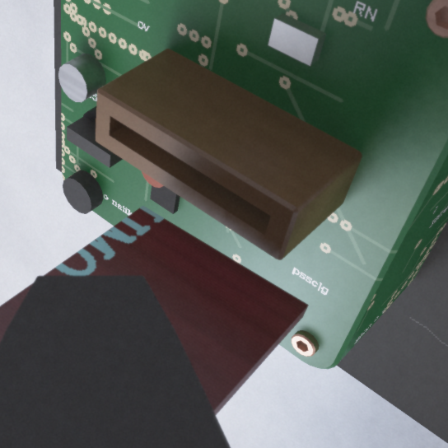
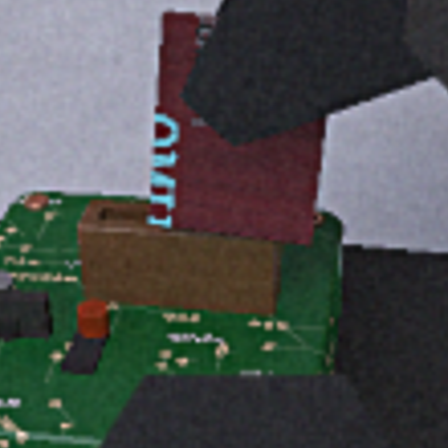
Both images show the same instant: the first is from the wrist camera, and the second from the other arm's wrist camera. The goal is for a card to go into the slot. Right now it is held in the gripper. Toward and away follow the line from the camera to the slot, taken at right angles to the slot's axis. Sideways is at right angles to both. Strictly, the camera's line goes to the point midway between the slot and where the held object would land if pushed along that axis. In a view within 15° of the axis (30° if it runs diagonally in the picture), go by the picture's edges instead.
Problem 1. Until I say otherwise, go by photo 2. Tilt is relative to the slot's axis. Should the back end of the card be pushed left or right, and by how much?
Left, 6°
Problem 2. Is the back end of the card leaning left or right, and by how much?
Right, 6°
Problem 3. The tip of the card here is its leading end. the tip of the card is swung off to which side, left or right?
left
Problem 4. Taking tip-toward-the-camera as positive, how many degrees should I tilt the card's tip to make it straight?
-7 degrees
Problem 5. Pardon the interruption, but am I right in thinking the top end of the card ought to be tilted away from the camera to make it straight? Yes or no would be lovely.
No
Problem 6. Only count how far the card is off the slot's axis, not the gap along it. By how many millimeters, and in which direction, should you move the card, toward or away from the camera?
8.3 mm away from the camera
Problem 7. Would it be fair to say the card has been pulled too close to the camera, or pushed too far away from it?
pulled
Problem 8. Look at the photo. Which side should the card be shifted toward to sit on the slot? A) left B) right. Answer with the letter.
A
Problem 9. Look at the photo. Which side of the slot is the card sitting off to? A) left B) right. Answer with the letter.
B
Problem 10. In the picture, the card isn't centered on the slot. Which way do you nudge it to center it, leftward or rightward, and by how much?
Leftward, 7.5 mm
